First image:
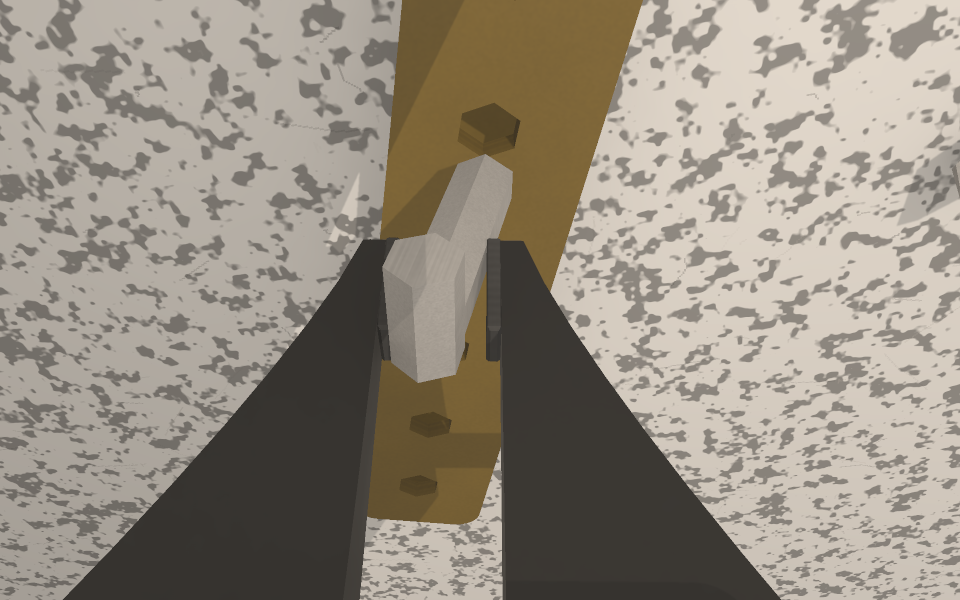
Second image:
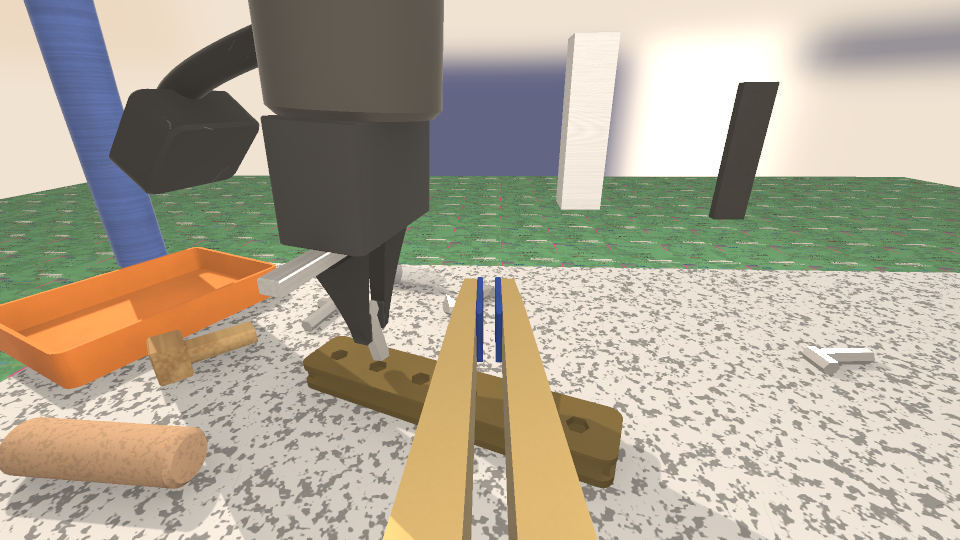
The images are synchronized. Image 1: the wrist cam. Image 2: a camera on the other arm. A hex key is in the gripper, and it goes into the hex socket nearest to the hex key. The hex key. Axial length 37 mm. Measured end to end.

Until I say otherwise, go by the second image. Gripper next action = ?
Swing the hex key's tail end 9° right and 10° away from the camera, pivoting on its tip. Roll it 9° clockwise, as seen from its tail end. Move the hex key 2.4 mm left and 2.0 mm away from the camera. Then slide it straight in.
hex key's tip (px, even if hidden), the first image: (485, 178)
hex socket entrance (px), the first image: (488, 131)
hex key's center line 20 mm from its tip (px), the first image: (451, 265)
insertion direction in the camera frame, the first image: [0.00, -0.73, 0.69]
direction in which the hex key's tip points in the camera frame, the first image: [0.23, -0.67, 0.70]
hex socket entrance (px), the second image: (377, 366)
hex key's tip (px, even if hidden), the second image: (381, 355)
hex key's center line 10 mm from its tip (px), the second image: (376, 341)
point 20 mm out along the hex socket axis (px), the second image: (374, 334)
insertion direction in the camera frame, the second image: [0.01, 0.92, 0.38]
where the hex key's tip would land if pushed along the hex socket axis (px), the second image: (382, 367)
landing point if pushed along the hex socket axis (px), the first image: (485, 147)
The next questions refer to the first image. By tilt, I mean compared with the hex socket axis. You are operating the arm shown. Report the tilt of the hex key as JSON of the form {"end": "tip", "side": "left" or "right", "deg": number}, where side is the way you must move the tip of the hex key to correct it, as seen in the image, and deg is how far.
{"end": "tip", "side": "left", "deg": 13}
